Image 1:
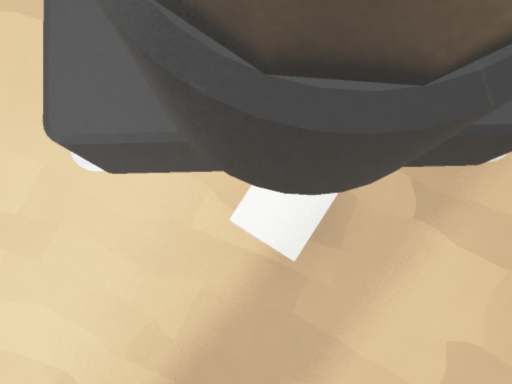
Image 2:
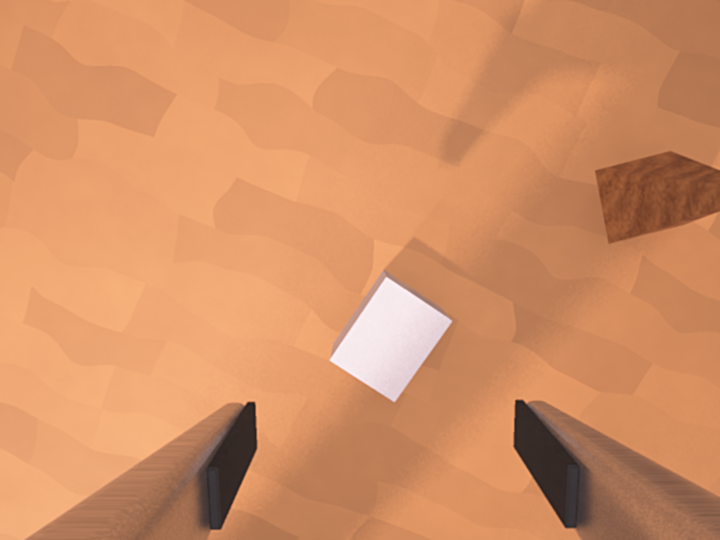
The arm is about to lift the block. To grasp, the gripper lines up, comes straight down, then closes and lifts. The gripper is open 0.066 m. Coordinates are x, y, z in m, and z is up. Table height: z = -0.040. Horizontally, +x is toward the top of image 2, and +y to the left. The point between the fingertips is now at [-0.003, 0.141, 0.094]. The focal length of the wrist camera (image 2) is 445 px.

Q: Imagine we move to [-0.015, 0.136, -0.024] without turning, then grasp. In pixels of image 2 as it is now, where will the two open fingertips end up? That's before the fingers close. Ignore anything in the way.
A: [321, 340] and [448, 339]

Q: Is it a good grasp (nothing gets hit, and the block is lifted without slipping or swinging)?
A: Yes.

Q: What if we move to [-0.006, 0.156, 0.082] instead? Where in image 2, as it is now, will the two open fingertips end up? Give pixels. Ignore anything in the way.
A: [215, 414] and [448, 412]
